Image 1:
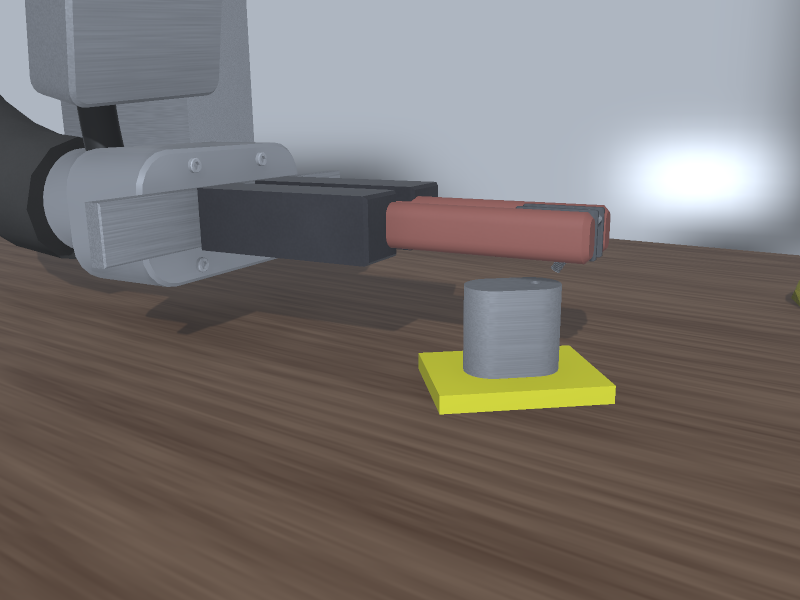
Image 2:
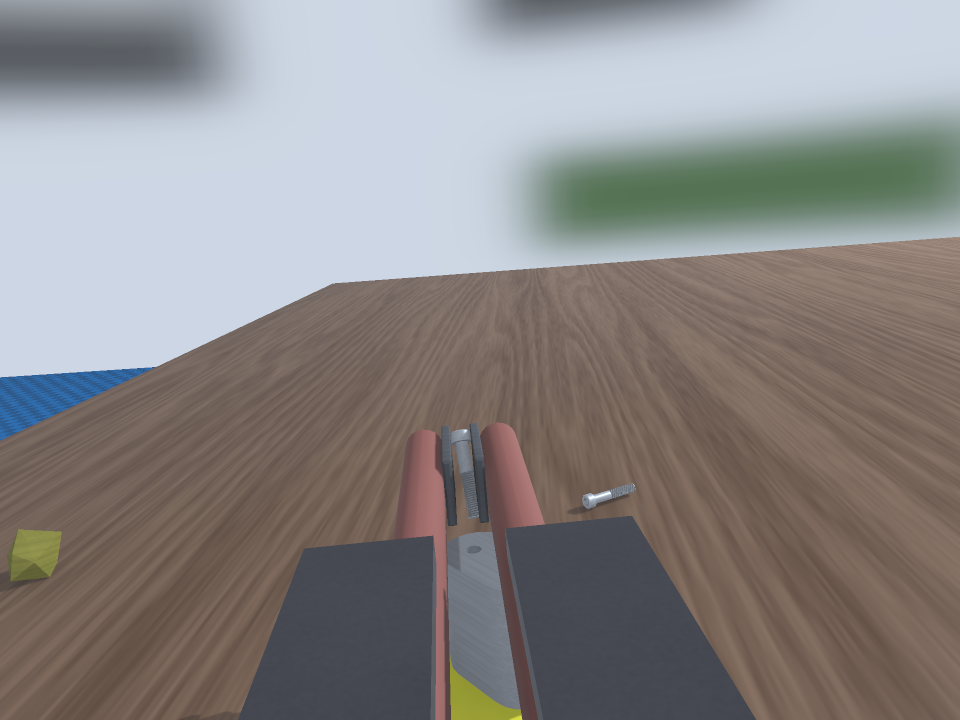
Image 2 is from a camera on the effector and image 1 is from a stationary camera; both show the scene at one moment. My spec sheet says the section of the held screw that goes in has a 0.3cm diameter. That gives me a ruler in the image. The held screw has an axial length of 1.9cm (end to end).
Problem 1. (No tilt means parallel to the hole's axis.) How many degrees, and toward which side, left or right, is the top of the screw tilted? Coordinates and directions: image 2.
5 degrees, left
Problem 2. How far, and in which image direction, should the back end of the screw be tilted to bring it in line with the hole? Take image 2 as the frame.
5° to the right
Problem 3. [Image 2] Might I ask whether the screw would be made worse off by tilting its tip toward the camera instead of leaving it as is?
Yes
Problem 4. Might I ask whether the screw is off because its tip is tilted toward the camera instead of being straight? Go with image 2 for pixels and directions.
Yes
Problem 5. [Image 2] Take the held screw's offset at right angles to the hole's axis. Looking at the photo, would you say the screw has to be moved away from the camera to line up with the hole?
No
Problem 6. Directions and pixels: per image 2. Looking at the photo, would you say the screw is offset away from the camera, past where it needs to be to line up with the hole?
Yes
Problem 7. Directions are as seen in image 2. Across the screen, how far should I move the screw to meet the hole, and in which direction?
0.9 mm to the left
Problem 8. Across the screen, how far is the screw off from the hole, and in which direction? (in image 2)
0.9 mm to the right
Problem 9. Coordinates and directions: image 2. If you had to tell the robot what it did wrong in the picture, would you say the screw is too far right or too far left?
I'd say it's too far right.
